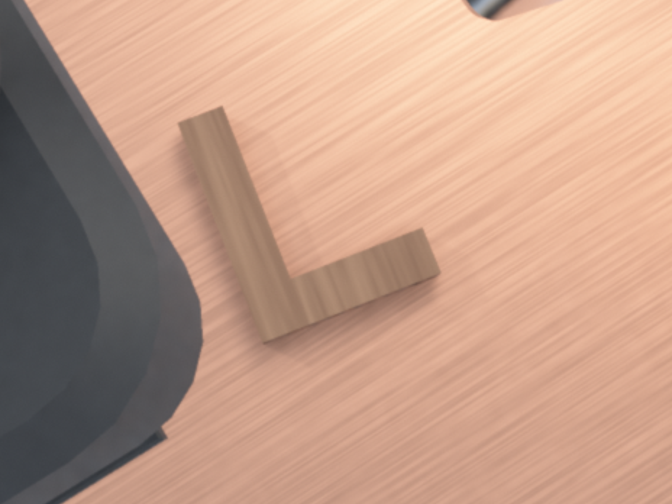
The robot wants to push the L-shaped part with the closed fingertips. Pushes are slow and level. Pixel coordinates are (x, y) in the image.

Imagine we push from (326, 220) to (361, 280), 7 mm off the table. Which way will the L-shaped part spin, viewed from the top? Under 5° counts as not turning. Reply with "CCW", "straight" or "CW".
CW
